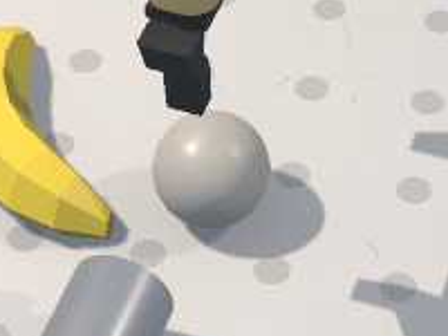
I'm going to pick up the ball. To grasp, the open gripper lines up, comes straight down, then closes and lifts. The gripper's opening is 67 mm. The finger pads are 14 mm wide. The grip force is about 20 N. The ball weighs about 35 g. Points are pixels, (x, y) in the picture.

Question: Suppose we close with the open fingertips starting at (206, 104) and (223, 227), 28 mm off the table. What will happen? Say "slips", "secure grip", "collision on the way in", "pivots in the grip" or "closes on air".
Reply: secure grip
